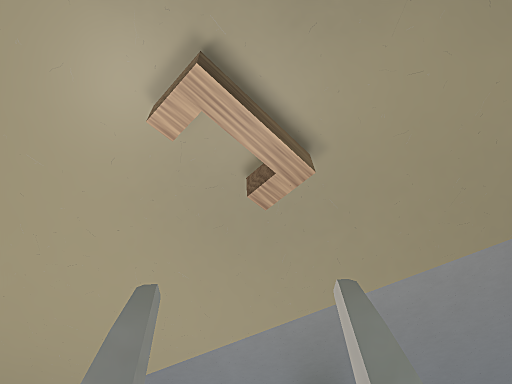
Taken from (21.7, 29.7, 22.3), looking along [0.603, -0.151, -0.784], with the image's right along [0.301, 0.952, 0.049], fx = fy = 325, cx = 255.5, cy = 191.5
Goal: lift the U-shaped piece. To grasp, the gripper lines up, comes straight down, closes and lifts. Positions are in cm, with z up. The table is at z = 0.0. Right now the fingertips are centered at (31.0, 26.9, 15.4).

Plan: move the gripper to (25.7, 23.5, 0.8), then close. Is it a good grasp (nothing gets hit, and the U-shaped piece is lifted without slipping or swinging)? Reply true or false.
false

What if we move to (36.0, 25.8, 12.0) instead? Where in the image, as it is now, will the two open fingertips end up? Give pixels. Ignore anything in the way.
(198, 291) and (314, 288)

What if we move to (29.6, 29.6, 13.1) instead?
(221, 198) and (388, 196)
